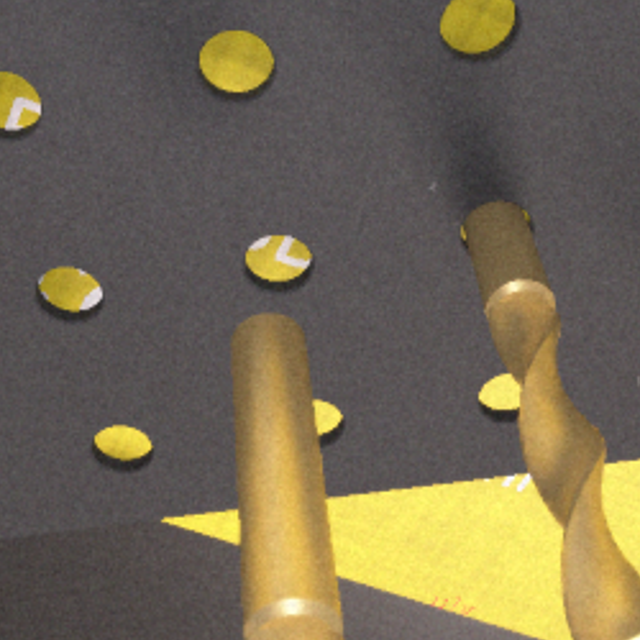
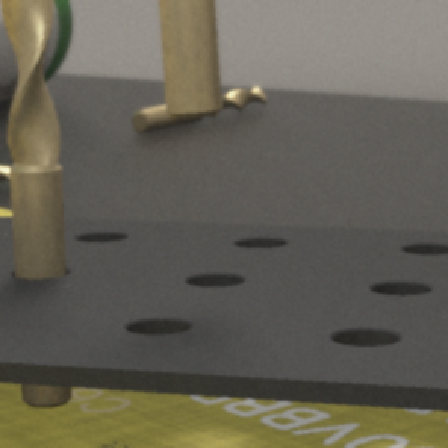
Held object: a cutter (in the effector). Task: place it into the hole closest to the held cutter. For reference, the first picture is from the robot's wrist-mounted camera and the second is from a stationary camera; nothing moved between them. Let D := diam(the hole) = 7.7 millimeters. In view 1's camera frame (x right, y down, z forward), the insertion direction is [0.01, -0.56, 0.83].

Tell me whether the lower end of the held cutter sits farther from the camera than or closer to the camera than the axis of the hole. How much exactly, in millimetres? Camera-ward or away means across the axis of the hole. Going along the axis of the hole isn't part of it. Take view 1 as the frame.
closer, 7.0 mm

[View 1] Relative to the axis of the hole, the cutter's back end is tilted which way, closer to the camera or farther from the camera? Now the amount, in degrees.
farther, 1°

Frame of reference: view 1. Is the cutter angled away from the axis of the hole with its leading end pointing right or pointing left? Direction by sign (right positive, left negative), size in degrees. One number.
-3

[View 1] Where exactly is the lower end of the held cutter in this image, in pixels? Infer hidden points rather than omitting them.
[267, 338]

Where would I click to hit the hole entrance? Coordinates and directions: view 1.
[278, 265]

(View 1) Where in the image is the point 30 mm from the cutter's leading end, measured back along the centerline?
[290, 600]

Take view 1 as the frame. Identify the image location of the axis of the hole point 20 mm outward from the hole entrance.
[279, 379]

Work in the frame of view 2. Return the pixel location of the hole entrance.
[215, 279]

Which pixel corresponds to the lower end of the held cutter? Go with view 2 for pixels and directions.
[195, 115]

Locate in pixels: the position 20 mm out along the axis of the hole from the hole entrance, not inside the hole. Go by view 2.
[212, 127]

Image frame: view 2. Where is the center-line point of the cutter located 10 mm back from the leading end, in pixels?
[189, 33]

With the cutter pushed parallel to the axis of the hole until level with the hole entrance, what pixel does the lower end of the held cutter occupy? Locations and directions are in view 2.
[199, 292]

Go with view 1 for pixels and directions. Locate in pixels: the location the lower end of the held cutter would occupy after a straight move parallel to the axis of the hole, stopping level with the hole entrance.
[268, 212]
